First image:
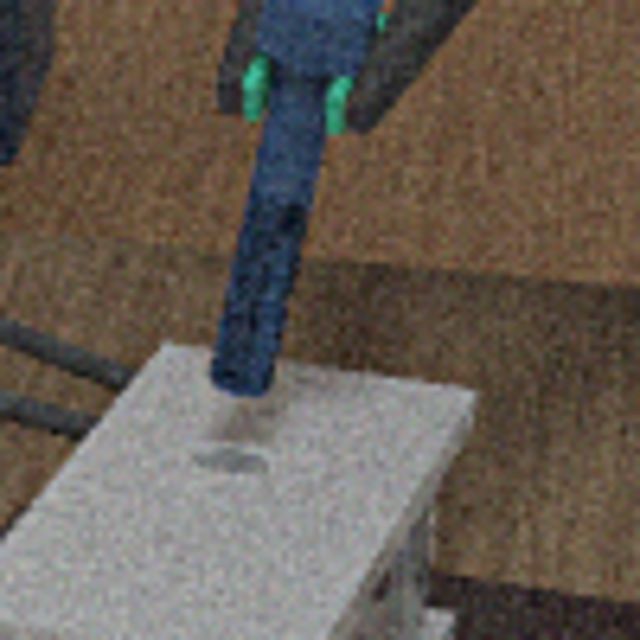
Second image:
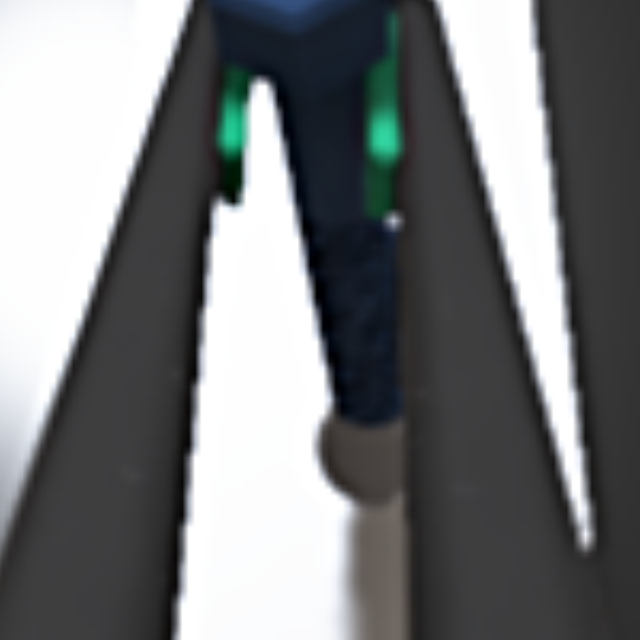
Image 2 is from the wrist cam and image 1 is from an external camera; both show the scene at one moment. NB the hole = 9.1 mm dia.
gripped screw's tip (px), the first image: (239, 384)
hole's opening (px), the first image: (232, 457)
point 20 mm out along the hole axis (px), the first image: (244, 300)
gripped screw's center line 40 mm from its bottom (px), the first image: (306, 79)
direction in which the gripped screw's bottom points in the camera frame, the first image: [-0.18, 0.89, 0.43]
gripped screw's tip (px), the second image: (373, 386)
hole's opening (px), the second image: (370, 446)
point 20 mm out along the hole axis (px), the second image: (379, 314)
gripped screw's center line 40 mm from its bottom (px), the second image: (314, 55)
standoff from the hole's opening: 9 mm
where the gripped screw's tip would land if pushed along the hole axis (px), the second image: (369, 446)
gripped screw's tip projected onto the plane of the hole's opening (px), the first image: (233, 457)

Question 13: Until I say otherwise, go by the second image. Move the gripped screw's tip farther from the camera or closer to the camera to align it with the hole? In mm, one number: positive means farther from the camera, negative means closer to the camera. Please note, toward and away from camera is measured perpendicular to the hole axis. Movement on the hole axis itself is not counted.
0

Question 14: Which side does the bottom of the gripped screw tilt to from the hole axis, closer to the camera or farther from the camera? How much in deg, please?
closer, 3°

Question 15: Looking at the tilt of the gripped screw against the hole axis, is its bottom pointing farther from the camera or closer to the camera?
closer

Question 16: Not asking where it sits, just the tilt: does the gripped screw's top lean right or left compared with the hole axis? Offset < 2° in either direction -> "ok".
left
